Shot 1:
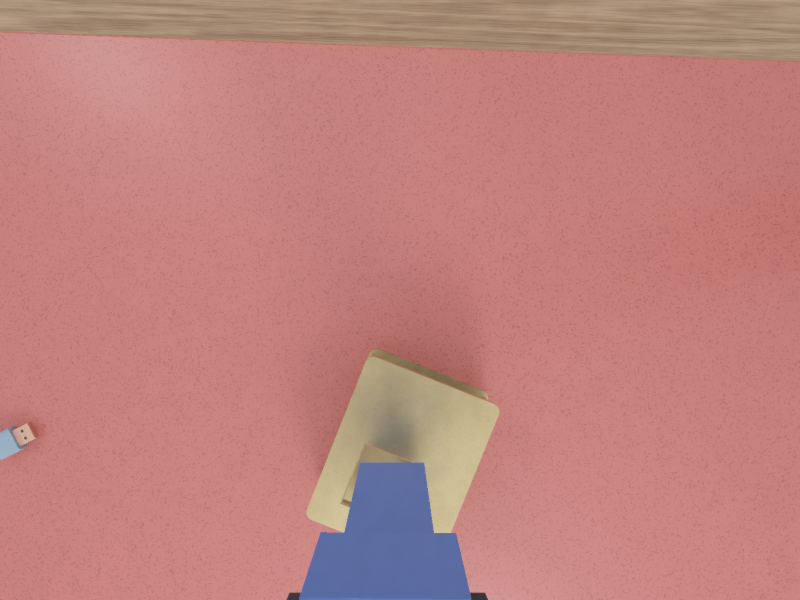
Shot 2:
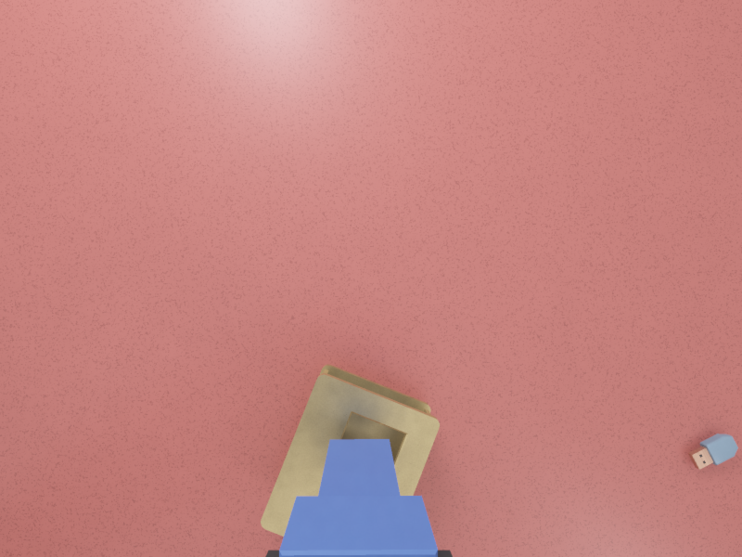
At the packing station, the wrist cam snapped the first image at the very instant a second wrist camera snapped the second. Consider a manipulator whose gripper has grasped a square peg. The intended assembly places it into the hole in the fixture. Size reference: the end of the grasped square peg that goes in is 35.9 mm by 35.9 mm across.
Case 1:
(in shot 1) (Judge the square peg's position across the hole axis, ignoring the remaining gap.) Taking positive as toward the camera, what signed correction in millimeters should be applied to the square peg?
-4 mm

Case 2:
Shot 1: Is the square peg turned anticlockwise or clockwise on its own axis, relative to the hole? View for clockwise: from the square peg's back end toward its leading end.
Anticlockwise

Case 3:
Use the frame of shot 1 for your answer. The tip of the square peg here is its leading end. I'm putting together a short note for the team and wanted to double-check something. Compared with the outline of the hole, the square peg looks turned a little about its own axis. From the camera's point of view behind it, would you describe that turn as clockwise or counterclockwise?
Counterclockwise

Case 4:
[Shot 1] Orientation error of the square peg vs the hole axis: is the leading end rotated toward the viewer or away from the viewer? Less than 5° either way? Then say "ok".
ok

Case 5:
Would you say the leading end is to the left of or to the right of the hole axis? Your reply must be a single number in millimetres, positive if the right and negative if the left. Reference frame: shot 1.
6

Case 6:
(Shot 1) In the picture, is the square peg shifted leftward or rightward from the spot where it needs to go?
It's shifted rightward.
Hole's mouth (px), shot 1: (383, 485)
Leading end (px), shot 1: (392, 494)
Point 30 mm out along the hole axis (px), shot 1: (381, 507)
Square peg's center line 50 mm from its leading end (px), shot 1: (390, 539)
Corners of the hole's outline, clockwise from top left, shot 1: (365, 444), (424, 467), (400, 526), (342, 502)
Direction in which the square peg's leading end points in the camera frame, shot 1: [0.01, -0.03, 1.00]
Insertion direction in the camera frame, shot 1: [0.01, -0.03, 1.00]
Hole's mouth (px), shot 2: (368, 451)
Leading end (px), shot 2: (359, 469)
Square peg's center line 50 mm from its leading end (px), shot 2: (359, 508)
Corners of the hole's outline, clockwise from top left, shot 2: (352, 413), (406, 434), (385, 490), (330, 468)
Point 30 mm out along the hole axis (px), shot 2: (369, 469)
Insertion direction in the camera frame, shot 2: [-0.01, 0.03, 1.00]
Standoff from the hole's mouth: 21 mm
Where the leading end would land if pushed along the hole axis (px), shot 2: (359, 457)
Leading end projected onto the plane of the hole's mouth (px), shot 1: (392, 479)

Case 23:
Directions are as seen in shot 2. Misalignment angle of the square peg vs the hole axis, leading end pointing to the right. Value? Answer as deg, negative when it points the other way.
0

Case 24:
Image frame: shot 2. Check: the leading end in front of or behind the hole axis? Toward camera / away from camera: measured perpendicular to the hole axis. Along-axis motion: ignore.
Behind

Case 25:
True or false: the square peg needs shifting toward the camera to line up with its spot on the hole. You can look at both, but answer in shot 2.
True
